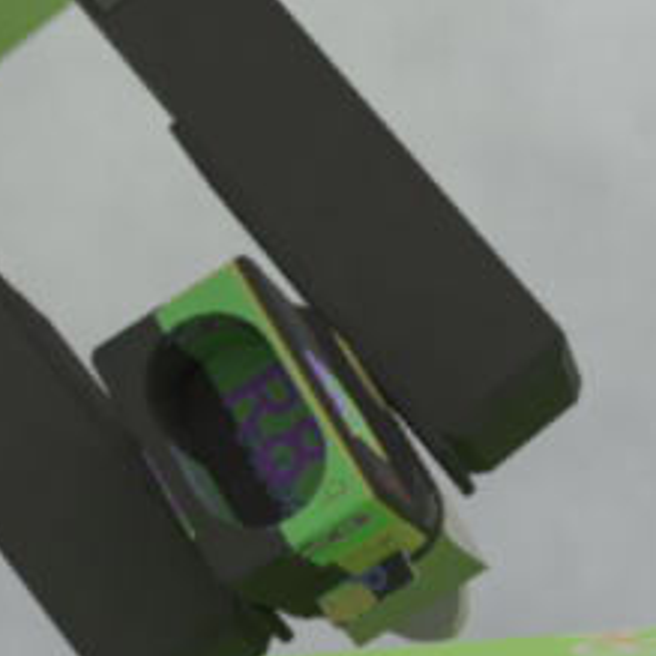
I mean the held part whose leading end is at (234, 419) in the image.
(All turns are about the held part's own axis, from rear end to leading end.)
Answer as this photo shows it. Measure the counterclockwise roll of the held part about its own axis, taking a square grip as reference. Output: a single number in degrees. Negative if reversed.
-7.9

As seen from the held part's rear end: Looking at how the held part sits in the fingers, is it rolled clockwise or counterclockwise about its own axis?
counterclockwise

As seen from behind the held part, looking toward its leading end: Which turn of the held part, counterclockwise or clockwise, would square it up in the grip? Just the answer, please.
clockwise
